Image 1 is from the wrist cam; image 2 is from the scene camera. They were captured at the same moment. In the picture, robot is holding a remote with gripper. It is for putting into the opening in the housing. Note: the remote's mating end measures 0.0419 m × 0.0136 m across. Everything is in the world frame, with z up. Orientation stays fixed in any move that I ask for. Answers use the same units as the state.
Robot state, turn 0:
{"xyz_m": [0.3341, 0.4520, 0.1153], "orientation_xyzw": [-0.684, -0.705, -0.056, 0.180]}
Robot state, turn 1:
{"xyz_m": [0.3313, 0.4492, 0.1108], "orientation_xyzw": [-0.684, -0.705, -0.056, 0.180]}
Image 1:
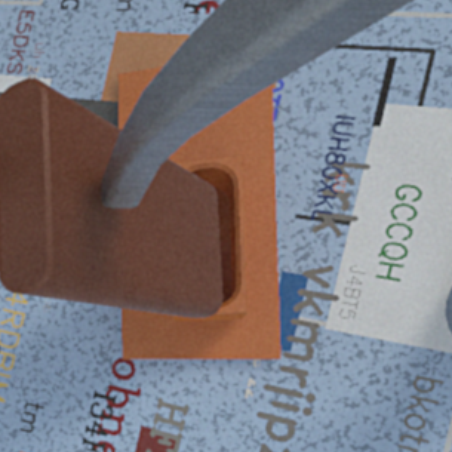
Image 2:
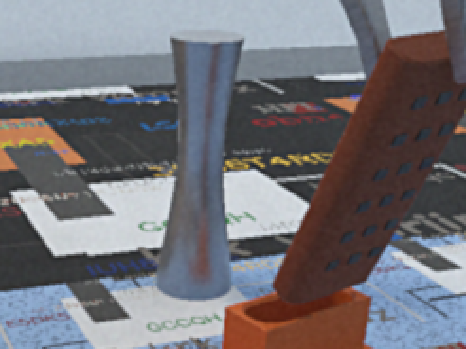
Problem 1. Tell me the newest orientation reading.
[-0.684, -0.705, -0.056, 0.180]

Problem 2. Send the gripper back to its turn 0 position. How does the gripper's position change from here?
[0.0028, 0.0028, 0.0045]
